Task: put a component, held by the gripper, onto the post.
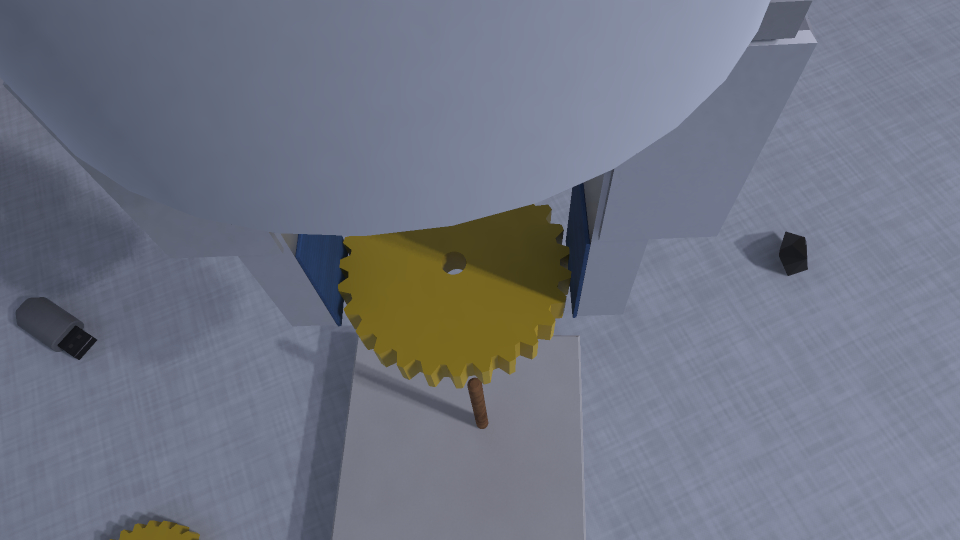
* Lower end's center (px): (456, 279)
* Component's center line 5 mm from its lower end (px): (455, 270)
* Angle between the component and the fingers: 2.2 degrees
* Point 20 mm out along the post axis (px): (470, 365)
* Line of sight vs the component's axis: 25.4 degrees
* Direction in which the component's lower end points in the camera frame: [0.05, 0.44, 0.90]
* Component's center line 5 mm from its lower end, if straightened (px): (455, 270)
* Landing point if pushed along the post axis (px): (475, 378)

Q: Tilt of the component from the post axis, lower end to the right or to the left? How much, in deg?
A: 0.0 degrees

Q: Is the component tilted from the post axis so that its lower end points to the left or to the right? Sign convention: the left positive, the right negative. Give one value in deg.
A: 0.0

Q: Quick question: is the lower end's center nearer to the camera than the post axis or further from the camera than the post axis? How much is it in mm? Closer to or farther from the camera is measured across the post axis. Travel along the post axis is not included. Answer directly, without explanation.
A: Further, 1.6 mm
